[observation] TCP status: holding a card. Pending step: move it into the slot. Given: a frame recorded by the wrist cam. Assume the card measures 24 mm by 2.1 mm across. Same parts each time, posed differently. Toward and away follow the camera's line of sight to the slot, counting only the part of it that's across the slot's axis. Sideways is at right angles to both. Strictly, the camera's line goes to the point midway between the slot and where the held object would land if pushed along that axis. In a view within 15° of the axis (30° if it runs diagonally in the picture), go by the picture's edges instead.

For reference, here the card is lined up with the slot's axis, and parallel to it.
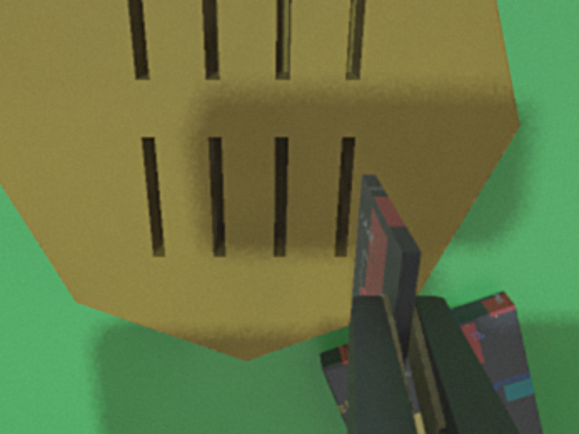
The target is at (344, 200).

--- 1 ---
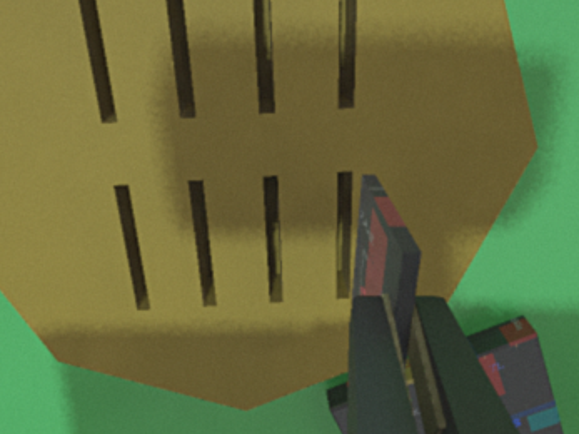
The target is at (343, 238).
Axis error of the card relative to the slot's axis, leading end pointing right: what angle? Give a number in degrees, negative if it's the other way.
0
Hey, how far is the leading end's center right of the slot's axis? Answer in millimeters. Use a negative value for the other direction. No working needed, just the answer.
2.4
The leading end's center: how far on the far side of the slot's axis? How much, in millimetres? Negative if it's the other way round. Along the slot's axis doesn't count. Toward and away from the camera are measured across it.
-1.7
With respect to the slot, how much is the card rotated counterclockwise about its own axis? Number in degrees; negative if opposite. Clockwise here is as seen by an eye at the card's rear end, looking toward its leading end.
-3
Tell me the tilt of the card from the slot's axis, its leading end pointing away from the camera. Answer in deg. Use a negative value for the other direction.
2

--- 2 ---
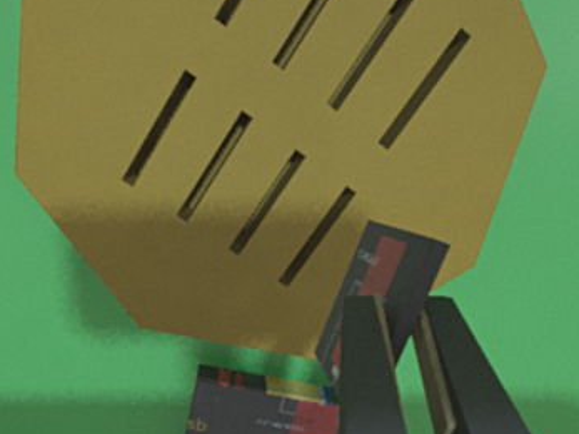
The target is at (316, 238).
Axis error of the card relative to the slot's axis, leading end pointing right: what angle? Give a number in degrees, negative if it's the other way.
-6
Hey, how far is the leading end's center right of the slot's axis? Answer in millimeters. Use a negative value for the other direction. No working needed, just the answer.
1.2
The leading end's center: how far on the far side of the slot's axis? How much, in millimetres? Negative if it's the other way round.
2.0
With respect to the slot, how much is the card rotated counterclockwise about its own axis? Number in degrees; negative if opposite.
13
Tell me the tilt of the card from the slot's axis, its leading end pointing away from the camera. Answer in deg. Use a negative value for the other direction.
7

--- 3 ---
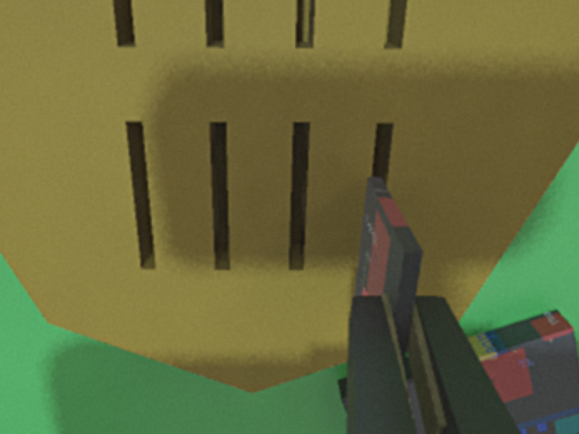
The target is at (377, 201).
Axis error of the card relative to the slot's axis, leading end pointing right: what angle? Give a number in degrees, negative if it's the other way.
1
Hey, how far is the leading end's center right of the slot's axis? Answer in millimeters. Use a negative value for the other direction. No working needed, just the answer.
-4.8
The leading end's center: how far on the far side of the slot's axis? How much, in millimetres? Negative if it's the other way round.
5.7
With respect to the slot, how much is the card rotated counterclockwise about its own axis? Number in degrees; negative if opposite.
-1
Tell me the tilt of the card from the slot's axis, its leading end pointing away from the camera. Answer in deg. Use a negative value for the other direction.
1

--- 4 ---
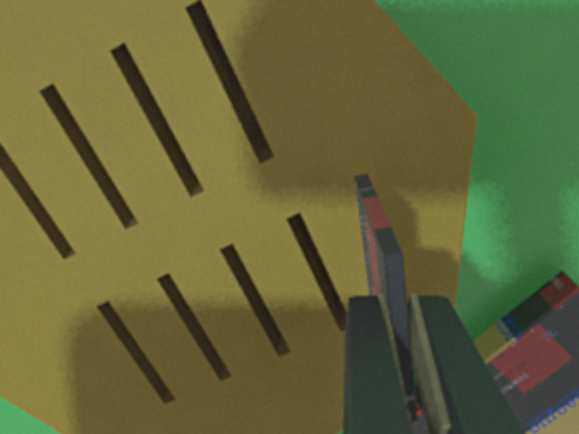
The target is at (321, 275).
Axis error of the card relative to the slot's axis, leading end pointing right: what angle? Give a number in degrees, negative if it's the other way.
2
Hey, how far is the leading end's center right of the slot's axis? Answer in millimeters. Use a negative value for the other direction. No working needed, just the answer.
9.2
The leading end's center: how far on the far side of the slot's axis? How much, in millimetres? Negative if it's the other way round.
-4.8
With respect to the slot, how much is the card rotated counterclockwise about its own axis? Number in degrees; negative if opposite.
-14
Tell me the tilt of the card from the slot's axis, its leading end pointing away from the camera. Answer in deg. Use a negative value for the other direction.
0

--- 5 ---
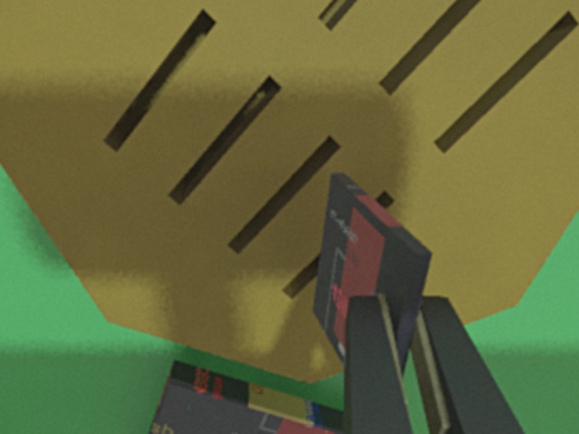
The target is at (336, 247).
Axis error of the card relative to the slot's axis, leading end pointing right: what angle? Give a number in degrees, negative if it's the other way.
-11
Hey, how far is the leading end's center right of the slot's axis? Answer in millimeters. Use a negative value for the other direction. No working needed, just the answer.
-1.4
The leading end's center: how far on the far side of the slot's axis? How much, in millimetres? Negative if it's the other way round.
-2.4
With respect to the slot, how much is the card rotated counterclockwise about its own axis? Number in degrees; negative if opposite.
38
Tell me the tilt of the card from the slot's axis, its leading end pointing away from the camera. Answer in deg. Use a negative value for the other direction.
-4

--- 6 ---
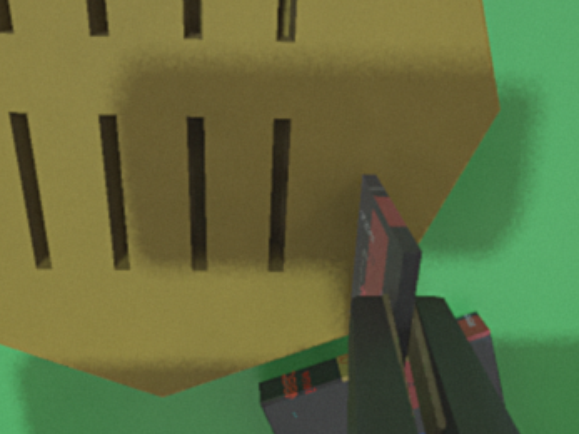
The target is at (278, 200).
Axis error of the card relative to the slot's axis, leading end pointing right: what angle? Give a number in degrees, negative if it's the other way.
2
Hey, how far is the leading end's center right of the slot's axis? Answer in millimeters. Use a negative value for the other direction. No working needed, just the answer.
10.0
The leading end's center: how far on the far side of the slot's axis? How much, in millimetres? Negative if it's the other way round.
12.4
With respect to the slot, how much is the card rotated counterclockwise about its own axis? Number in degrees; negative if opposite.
1
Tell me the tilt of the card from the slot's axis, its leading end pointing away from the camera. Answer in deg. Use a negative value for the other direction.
1

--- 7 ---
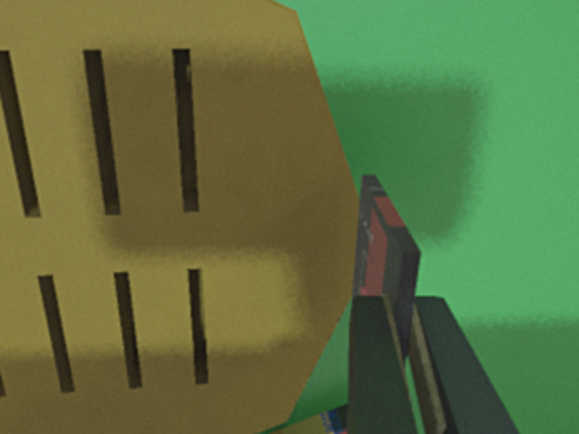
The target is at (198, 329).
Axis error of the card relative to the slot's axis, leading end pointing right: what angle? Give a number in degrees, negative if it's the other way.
6
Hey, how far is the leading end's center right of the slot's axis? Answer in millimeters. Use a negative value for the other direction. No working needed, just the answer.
31.4
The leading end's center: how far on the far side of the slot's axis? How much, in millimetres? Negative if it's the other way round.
-9.7
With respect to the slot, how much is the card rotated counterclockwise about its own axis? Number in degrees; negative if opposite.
0
